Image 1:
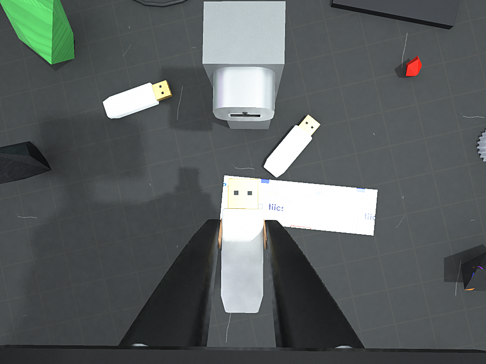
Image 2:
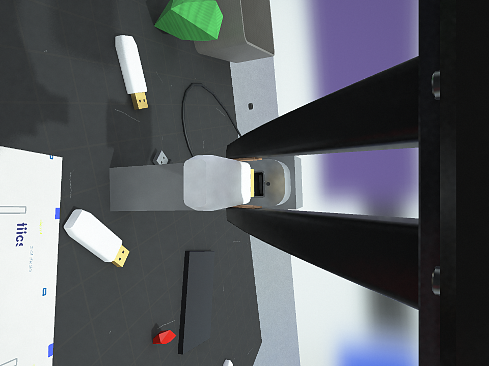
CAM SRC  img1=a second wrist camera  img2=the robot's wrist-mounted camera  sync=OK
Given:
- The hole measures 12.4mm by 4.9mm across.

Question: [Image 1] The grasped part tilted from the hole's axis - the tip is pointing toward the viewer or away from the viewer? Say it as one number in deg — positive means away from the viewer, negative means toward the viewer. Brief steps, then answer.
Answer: Tip at (243, 178)
50 mm back along its center line: (241, 305)
If it were straight, that would be at (240, 303)
The difference has a component of 1.9 px toward the viewer
At about 0.98 px/mm, that's 1.9 / 0.98 = 1.9 mm
Its rear end leans asin(1.9 / 50) = 2° that way, so its tip points away from the viewer
Answer: 2
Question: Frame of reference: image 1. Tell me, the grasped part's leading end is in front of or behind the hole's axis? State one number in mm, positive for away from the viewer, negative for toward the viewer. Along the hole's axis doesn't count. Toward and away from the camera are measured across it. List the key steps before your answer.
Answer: Image 1: tip at (243, 178), hole at (245, 115)
Image 2: tip at (248, 182), hole at (258, 184)
Let g be the gap along the axis, d the offset away from image 1's camera, and s the offset to the right in image 1
s ≈ -0.4 mm
In image 1 it looks 25.0 mm out along the axis: 0.97 g + 0.22 d = 25.0
In image 2 it looks 4.2 mm out along the axis: 0.29 g + 0.96 d - 0.02 s = 4.2
Solving: g = 26.6 mm, d = -3.7 mm
Answer: -3.7
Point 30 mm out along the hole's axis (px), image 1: (243, 187)
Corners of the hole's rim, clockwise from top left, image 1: (230, 114), (260, 114), (260, 117), (230, 116)
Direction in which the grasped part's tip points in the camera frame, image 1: [0.01, -1.00, 0.05]
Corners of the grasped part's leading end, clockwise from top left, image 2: (244, 169), (253, 169), (253, 196), (244, 196)
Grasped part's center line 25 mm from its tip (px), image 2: (228, 182)
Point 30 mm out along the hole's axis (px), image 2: (237, 183)
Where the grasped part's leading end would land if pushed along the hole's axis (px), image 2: (265, 183)
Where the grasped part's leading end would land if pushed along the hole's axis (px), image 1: (244, 113)
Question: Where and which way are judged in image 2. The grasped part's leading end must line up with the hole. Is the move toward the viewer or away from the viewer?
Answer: Away
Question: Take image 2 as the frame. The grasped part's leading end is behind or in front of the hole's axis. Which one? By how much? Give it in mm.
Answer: 3.8 mm in front
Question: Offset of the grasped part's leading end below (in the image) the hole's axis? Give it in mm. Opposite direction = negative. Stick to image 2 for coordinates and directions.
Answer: -0.5
